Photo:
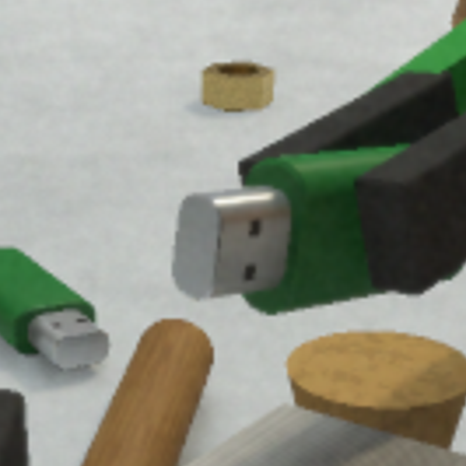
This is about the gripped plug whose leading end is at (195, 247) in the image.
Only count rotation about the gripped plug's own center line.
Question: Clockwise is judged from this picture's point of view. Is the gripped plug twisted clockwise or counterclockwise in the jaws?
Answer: clockwise
